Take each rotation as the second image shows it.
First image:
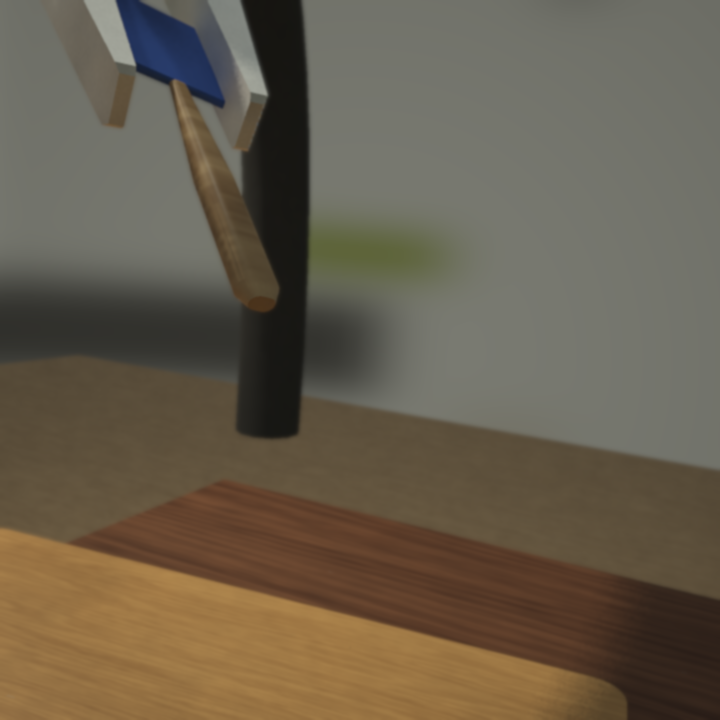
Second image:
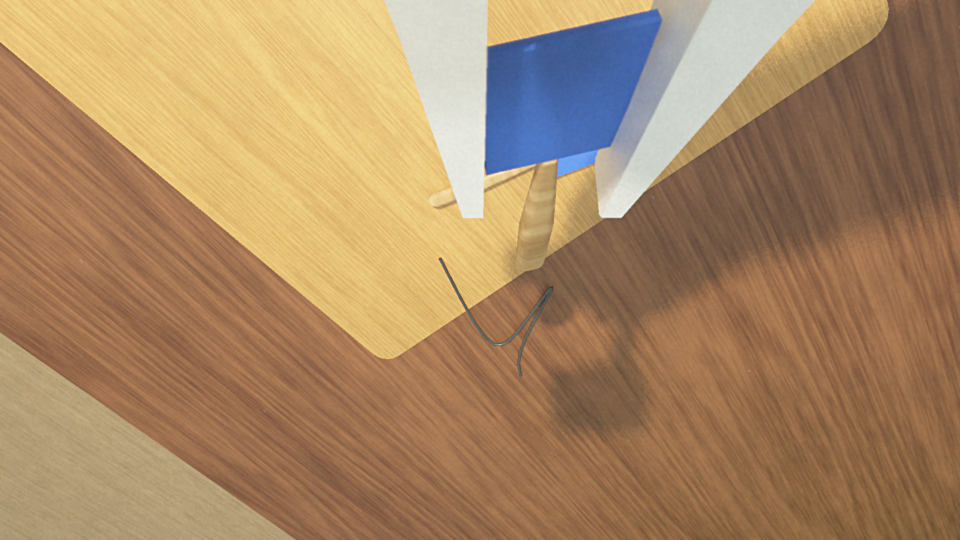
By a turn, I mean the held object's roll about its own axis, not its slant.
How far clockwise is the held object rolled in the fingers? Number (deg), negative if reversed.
-13
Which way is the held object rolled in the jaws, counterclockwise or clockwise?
counterclockwise
